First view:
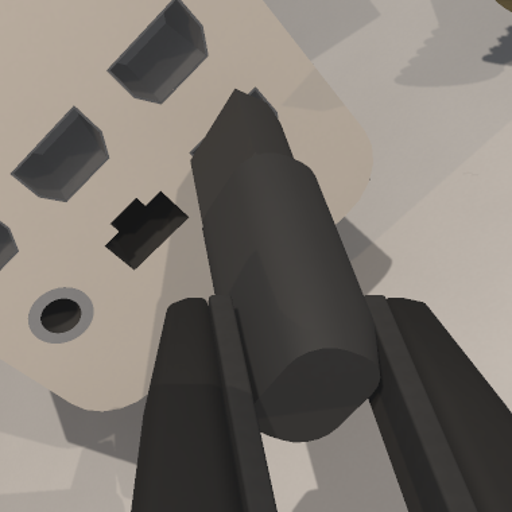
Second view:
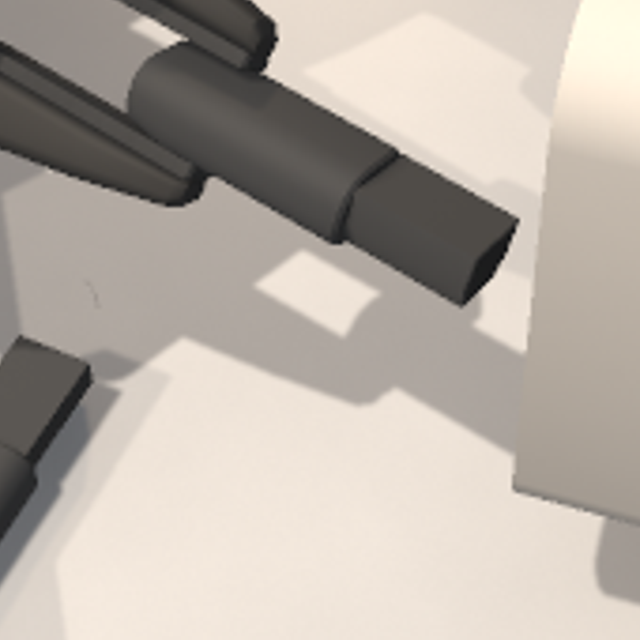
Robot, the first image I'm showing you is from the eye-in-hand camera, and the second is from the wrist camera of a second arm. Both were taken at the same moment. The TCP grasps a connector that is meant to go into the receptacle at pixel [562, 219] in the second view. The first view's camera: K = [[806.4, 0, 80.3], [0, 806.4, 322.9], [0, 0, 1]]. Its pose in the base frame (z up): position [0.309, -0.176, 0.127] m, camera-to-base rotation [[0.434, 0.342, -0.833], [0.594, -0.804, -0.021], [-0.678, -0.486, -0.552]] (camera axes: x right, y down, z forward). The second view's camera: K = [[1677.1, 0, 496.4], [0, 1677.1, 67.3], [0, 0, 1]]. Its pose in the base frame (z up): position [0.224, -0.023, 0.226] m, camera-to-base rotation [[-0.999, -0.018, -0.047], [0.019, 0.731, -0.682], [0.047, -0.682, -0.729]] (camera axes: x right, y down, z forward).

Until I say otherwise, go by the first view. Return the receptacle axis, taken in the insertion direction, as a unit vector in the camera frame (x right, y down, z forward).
[-0.24, -0.56, 0.79]
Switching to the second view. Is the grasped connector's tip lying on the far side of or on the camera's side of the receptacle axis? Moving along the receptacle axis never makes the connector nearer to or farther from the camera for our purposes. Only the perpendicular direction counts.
far side
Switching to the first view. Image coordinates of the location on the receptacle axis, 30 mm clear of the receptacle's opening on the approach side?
[251, 138]
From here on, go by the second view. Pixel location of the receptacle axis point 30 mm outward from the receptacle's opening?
[314, 157]
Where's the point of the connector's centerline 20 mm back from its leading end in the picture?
[351, 188]
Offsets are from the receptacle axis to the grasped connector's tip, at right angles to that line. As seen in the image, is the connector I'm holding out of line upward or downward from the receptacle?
downward
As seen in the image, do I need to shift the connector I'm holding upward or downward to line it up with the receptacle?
upward
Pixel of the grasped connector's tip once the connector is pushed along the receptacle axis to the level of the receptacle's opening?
[554, 283]
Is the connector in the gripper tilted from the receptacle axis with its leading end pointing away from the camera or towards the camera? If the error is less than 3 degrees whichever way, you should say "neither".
towards
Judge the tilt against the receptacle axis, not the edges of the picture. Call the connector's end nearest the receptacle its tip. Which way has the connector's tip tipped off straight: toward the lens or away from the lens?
Toward the lens, by 5°.
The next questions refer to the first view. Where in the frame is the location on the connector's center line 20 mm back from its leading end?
[261, 217]
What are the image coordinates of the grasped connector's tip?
[237, 136]
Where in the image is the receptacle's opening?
[163, 57]
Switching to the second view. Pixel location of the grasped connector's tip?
[488, 266]
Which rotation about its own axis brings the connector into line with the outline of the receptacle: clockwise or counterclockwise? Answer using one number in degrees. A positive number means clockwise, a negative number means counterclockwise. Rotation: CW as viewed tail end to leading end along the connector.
+22
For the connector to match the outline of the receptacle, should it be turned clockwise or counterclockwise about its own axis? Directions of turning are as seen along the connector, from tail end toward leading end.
clockwise
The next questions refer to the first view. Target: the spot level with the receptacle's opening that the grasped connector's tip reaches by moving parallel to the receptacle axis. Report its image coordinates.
[215, 115]
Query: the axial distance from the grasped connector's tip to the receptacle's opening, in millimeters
8.2
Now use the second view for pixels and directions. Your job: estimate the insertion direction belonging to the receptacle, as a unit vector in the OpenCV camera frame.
[0.96, 0.23, -0.15]
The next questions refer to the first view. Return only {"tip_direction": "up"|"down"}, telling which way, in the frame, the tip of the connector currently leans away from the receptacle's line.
{"tip_direction": "up"}
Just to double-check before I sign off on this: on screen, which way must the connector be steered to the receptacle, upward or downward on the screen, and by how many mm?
Upward, 9.2 mm
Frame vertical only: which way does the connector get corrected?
Toward the top
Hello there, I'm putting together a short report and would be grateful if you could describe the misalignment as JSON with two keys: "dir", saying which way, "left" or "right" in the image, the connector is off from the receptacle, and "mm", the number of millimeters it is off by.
{"dir": "right", "mm": 8.8}
